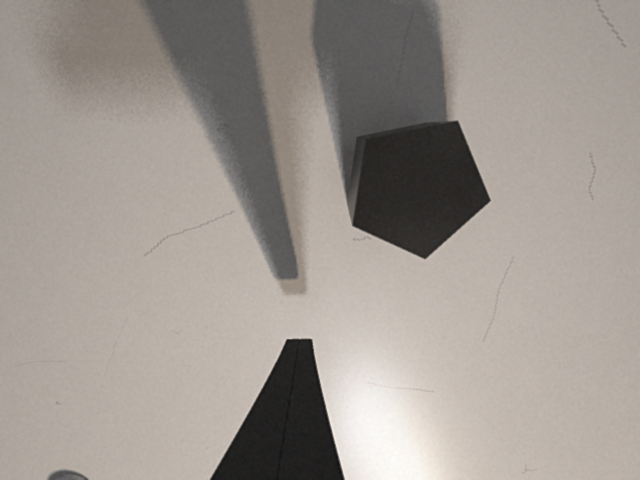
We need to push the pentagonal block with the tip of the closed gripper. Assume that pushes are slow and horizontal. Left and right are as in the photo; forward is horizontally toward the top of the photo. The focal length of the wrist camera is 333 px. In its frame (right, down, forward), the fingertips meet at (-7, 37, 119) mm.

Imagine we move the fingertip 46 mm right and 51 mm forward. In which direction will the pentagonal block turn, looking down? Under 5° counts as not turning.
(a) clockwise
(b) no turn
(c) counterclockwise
c
